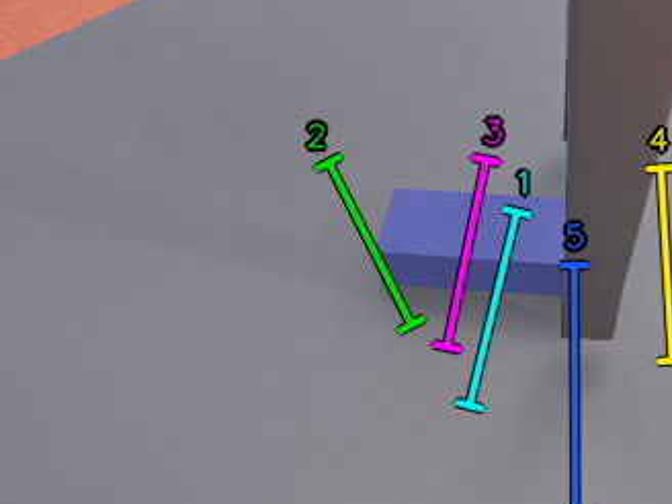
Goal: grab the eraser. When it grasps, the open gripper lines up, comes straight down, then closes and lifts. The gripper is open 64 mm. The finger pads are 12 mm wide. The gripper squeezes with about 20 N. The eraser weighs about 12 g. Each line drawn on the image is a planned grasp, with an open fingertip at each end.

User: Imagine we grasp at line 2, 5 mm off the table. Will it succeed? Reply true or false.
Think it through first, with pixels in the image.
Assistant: Open fingertips: [328, 162] and [411, 324]
Way in: clear.
The fingers overlap it by 7 mm from their tips.
They meet a corner or a slope.
That's too steep for friction to hold.
Answer: false
